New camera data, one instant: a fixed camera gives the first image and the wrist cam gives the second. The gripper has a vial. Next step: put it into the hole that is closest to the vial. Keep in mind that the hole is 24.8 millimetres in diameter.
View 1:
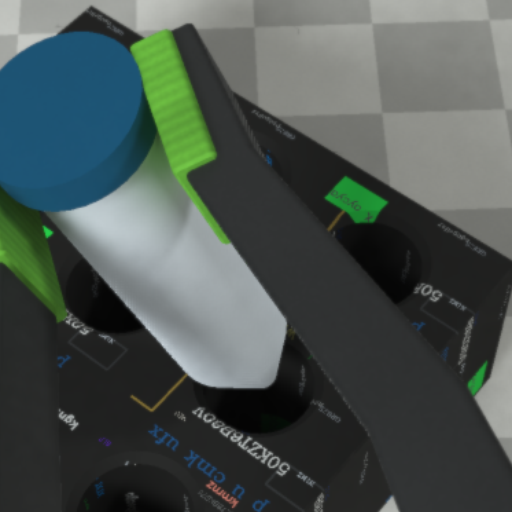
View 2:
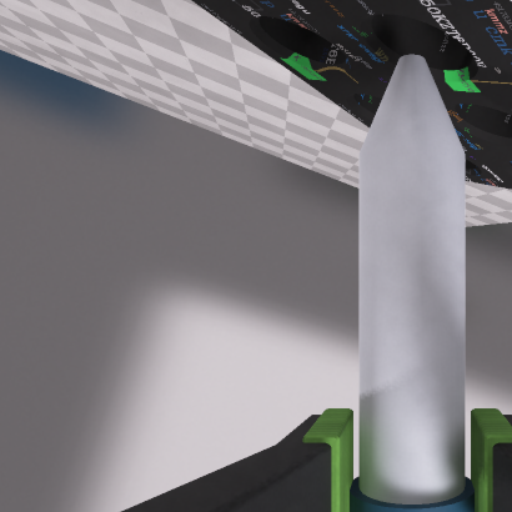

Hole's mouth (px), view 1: (258,379)
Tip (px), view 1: (263,375)
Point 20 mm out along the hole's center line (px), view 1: (258,330)
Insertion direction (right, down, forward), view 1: [0.01, 0.56, 0.83]
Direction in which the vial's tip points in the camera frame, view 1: [0.31, 0.45, 0.84]
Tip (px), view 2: (412,60)
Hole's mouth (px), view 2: (419,51)
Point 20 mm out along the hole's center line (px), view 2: (391,132)
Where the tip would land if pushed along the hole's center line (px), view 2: (416,48)
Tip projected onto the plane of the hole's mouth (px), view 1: (263,382)

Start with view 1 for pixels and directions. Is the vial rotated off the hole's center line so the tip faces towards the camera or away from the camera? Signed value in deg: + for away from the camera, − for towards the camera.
6

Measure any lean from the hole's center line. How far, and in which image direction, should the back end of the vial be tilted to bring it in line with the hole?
18° to the right

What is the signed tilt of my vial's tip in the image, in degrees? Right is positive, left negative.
18°

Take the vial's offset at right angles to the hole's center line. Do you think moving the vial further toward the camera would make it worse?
Yes

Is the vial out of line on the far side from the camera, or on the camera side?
On the camera side, 1 mm.
